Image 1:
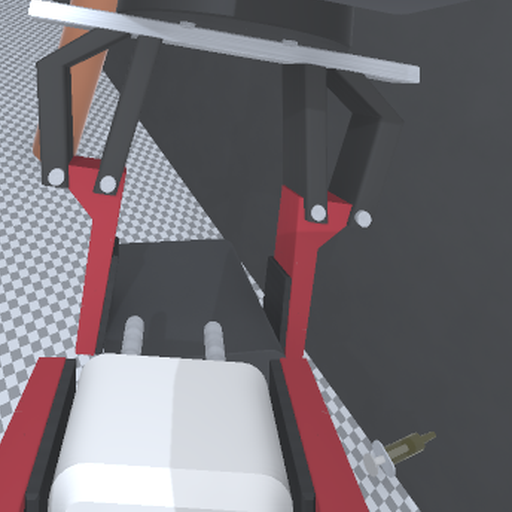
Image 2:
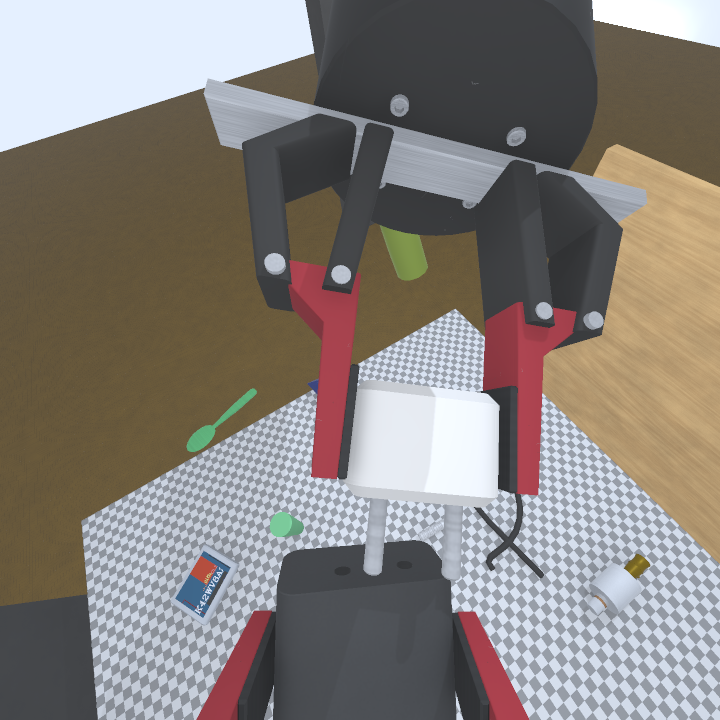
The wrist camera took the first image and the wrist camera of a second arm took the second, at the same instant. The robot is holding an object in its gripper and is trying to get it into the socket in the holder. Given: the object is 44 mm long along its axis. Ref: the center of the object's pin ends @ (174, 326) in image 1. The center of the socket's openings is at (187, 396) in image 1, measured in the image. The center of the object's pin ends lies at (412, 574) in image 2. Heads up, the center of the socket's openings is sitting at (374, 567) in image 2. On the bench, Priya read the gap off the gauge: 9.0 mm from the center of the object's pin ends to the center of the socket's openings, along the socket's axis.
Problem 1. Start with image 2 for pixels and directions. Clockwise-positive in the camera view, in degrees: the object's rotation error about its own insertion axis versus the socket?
3°
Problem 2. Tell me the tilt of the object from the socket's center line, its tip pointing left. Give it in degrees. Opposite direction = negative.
6
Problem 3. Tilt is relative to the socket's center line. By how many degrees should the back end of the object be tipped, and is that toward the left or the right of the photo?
6°, toward the left.
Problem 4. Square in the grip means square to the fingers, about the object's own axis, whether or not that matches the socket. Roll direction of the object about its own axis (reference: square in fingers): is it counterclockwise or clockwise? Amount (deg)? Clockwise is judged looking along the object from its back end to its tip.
4 degrees clockwise
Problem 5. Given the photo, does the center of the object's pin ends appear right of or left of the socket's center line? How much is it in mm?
10.0 mm right
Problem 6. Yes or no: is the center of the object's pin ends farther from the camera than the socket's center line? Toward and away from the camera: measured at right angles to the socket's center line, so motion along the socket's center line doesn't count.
No
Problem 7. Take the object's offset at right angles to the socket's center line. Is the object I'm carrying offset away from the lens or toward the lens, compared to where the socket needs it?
It's offset toward the lens.
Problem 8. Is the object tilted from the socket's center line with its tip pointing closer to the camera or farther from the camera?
Closer
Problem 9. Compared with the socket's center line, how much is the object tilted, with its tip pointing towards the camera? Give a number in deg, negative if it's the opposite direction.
5
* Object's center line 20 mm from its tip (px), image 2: (418, 485)
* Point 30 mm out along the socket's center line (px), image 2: (372, 464)
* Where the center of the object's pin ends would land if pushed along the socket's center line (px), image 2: (413, 616)
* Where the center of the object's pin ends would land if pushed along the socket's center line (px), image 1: (170, 303)
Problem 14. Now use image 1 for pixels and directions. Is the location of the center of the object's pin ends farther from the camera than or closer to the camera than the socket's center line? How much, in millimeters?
23.9 mm closer
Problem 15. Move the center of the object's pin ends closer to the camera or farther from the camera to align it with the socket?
Farther
